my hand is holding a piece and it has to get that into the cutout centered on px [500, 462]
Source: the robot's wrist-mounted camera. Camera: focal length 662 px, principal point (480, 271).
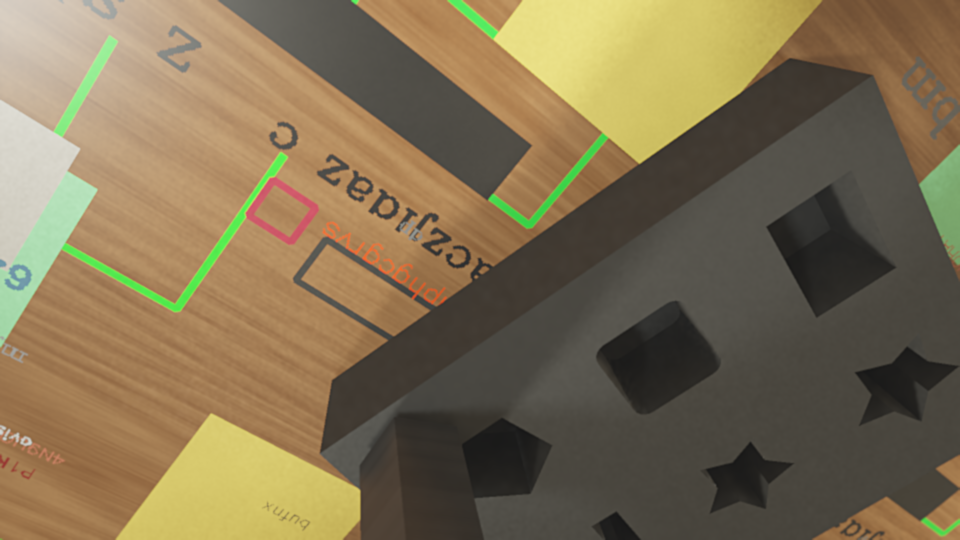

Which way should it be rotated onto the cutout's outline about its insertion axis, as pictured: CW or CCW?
CW

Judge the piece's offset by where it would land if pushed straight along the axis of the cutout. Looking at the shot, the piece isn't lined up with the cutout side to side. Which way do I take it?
Right

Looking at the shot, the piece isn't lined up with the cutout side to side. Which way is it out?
Left

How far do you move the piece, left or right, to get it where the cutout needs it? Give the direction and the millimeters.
18.0 mm right

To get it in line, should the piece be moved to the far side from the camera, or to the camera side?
To the far side from the camera, 5.7 mm.

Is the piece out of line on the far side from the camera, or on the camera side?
On the camera side, 5.7 mm.

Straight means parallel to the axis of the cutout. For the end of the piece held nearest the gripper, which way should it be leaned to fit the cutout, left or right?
left

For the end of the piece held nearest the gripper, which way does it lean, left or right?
right
